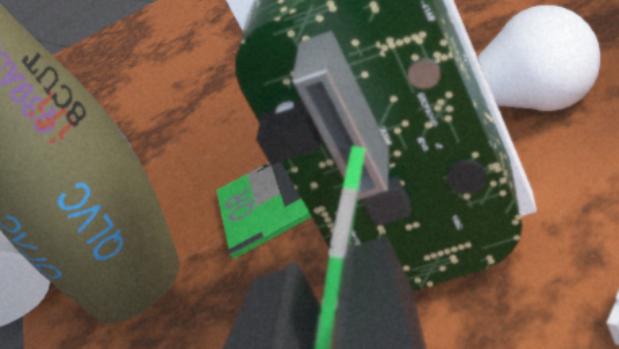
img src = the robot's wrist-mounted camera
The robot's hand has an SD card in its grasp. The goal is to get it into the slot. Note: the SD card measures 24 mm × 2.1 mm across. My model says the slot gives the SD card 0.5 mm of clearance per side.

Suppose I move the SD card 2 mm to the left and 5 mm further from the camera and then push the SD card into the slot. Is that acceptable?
Not yet. That move goes the wrong way. Swing the SD card's rear end 4.0 degrees to the right and 9.9 degrees further from the camera, pivoting on its leading end. Turn it 29.8 degrees anticlockwise, as seen from its rear end. Move the SD card 2 mm to the left and 5 mm nearer to the camera. Then push it straight in.

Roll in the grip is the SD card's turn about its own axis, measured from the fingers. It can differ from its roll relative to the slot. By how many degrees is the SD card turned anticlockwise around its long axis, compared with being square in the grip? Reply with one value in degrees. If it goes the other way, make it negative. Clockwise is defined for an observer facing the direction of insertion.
-29.7
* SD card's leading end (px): (349, 210)
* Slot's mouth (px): (341, 138)
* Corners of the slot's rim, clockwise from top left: (304, 86), (321, 80), (376, 187), (360, 193)
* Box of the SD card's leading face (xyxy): [333, 145, 365, 272]
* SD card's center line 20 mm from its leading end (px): (335, 280)
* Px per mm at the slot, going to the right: 5.6
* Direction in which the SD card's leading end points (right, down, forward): [0.02, -0.28, 0.96]
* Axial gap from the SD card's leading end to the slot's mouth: 14 mm
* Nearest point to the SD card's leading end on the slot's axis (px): (337, 187)
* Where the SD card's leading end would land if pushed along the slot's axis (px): (352, 160)
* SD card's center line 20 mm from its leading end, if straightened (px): (343, 299)
